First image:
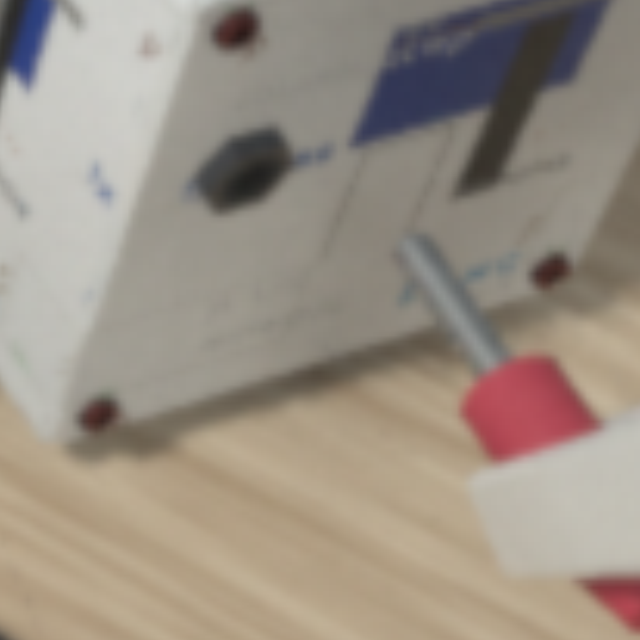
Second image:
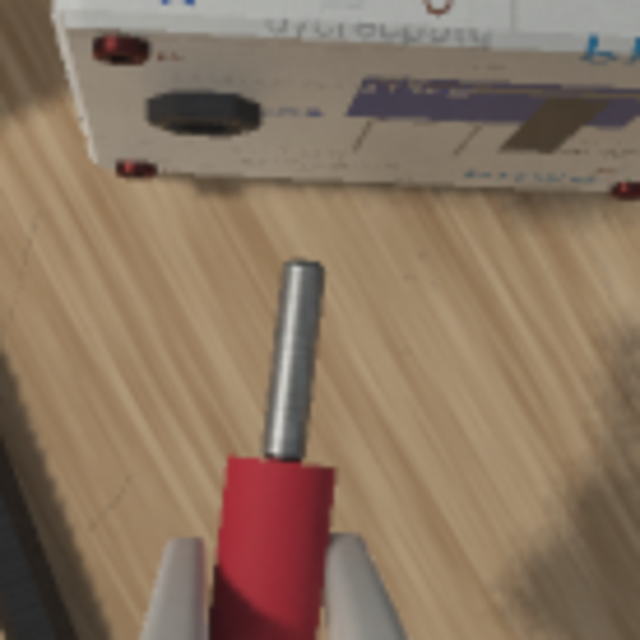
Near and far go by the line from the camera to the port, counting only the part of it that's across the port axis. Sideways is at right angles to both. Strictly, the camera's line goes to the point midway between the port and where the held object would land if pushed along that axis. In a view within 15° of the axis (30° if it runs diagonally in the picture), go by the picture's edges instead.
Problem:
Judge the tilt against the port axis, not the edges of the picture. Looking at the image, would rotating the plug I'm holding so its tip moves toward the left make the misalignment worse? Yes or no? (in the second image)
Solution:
No
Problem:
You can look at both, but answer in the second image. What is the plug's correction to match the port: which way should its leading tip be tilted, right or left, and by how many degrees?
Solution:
Left, 4.2 degrees
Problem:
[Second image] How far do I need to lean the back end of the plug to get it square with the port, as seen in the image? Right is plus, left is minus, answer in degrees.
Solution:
4.2°
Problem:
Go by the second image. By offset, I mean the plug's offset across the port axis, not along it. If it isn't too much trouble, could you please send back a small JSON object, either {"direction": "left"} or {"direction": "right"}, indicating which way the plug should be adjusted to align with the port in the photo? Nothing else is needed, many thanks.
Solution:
{"direction": "left"}
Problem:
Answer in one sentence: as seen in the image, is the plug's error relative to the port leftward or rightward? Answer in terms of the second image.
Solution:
Its error is rightward.
